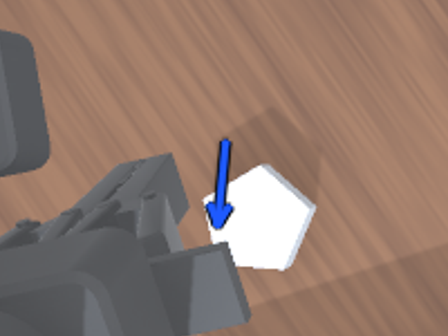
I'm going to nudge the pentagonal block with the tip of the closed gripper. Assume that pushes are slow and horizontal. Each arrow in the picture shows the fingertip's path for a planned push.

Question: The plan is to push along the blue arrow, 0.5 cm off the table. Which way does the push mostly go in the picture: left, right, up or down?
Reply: down

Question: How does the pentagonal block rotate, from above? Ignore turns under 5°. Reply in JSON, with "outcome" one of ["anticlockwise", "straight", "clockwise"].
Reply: {"outcome": "anticlockwise"}
